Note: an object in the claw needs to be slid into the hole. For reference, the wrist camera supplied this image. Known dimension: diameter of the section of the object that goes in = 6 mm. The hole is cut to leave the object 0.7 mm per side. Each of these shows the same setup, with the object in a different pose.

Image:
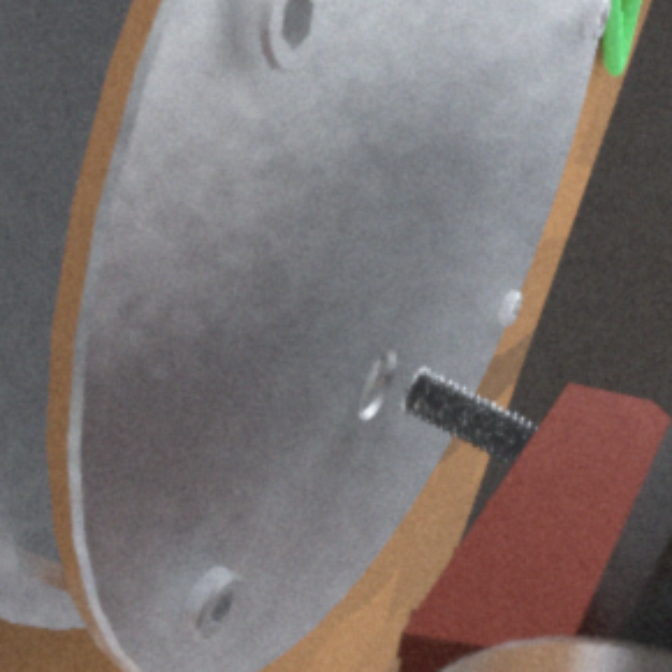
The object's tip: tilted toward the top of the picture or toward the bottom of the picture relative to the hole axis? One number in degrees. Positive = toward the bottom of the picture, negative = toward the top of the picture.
-5
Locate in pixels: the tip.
(413, 387)

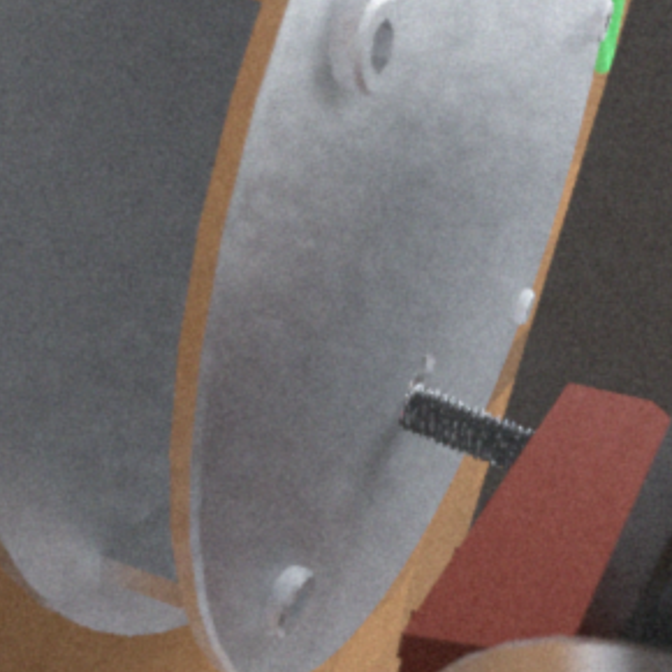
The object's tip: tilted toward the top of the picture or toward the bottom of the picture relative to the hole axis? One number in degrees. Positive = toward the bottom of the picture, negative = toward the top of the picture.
-3
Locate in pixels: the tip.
(409, 405)

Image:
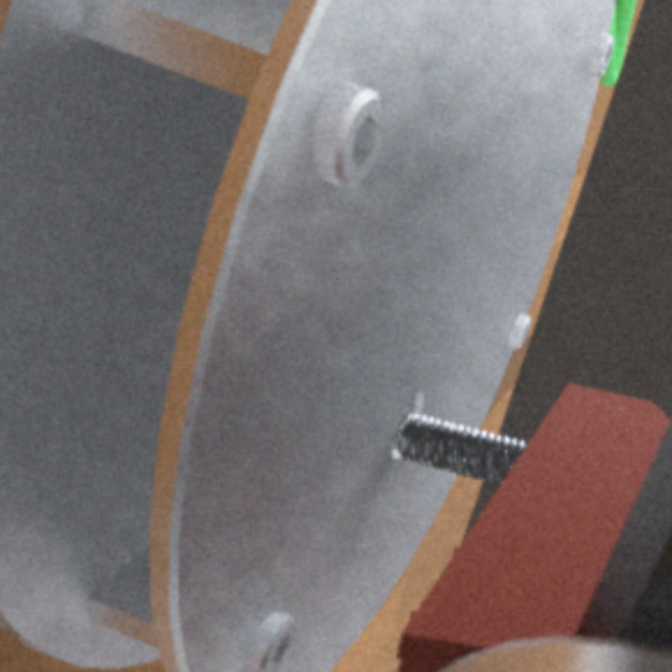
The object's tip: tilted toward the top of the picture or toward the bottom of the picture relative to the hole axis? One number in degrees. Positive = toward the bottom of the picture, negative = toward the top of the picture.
6
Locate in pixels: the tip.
(406, 435)

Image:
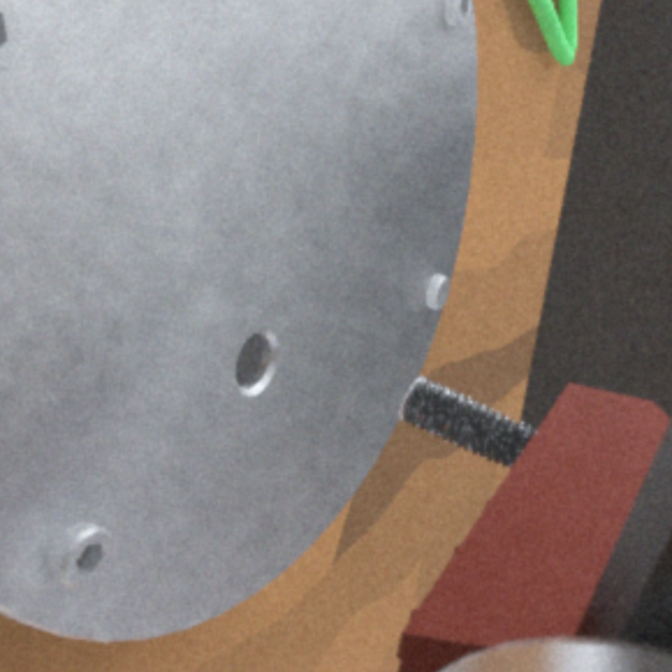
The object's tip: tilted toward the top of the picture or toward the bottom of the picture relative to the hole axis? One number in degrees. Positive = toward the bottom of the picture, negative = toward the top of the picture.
-9
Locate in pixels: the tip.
(411, 397)

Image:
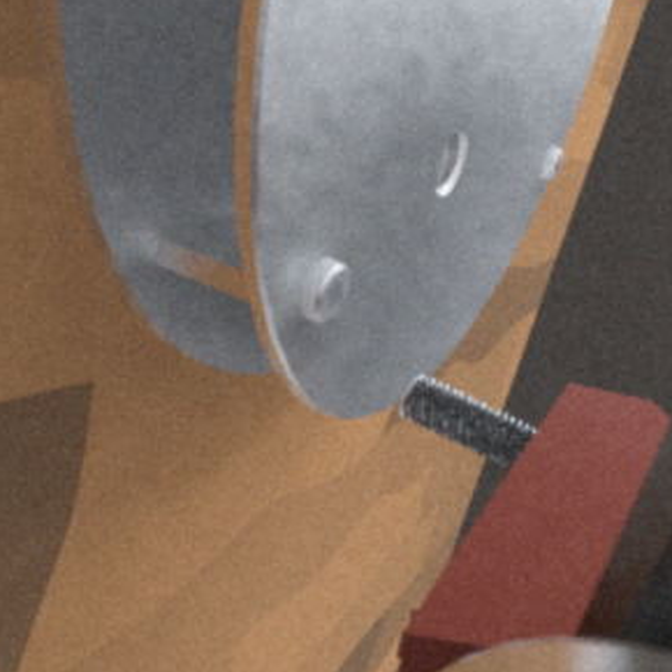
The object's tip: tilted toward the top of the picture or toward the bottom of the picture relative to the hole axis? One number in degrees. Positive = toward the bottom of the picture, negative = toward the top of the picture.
-3
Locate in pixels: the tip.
(412, 394)

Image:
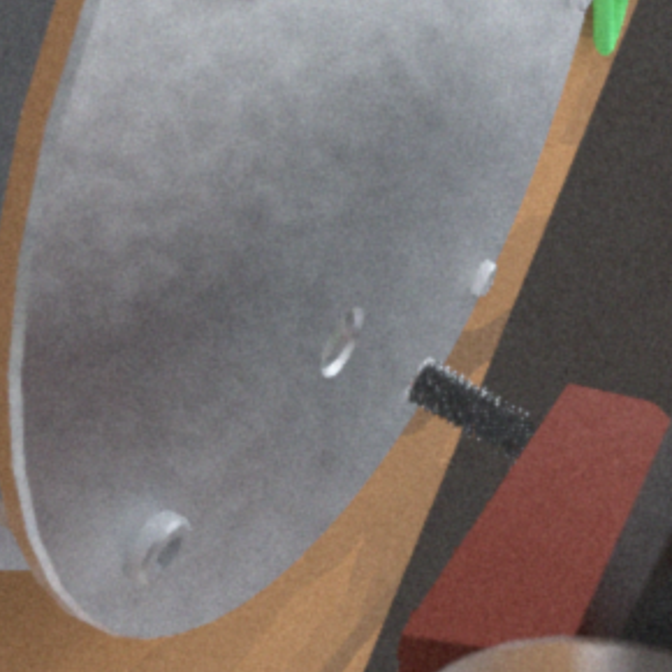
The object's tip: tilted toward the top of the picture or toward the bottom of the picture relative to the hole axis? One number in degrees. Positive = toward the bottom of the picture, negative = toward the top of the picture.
-5
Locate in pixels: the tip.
(417, 377)

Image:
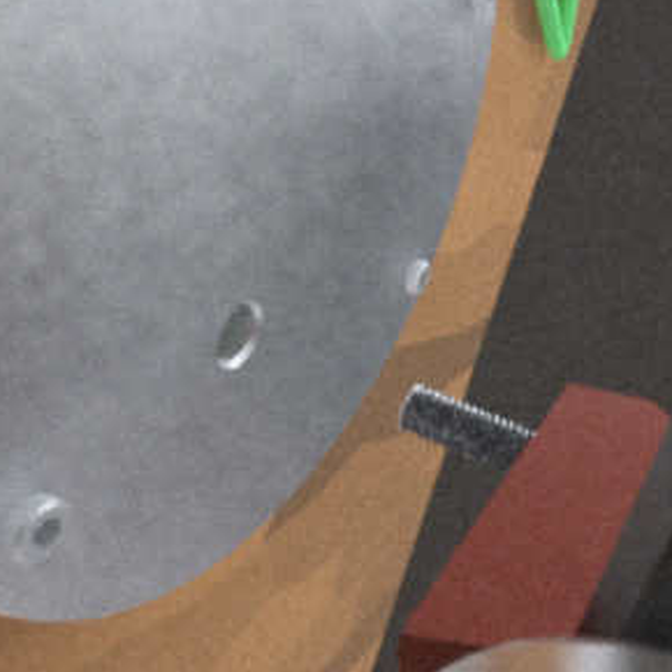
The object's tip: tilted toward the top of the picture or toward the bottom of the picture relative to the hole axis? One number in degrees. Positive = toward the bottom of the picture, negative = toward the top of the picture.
0
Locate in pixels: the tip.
(409, 406)

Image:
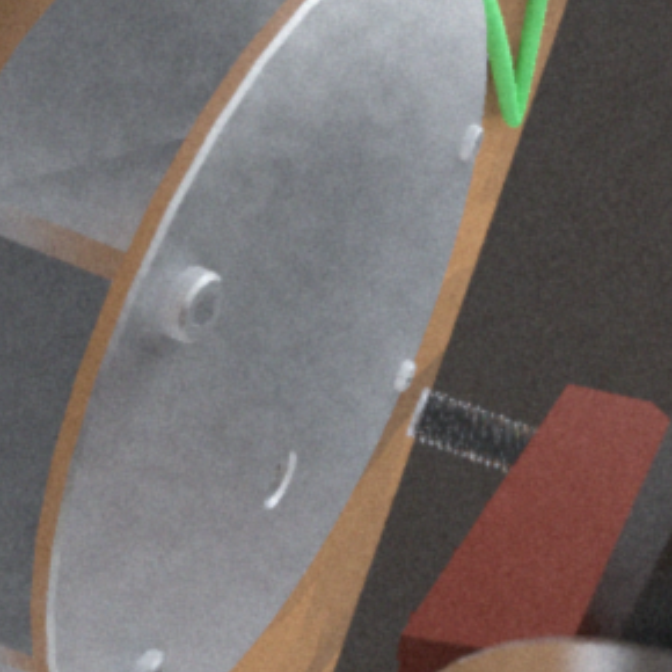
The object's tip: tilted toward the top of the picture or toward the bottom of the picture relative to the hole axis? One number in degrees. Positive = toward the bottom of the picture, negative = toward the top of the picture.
3
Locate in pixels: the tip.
(416, 411)
